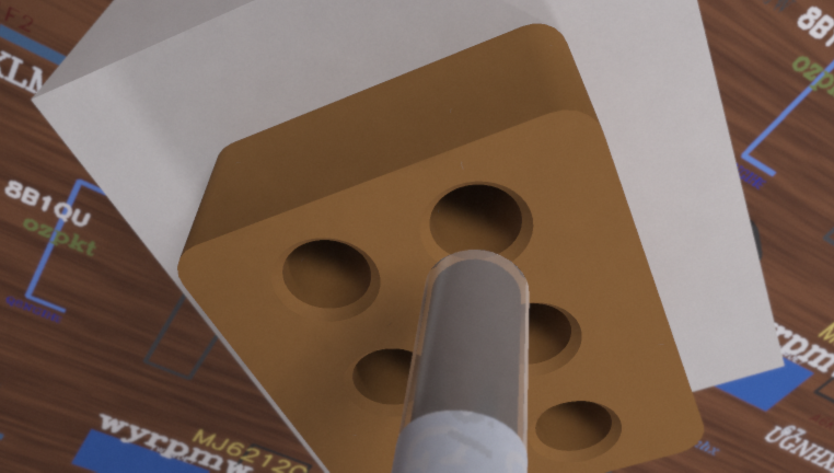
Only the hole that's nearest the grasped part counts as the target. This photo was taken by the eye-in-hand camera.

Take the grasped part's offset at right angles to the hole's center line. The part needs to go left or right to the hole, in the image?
Right
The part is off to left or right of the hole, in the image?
Left
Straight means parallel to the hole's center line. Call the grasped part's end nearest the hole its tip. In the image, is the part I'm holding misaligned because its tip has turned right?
Yes
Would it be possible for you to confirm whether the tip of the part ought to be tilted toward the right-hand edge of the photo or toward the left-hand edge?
It ought to be tilted toward the left-hand edge.
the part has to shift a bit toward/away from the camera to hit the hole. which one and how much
away, 4.5 mm
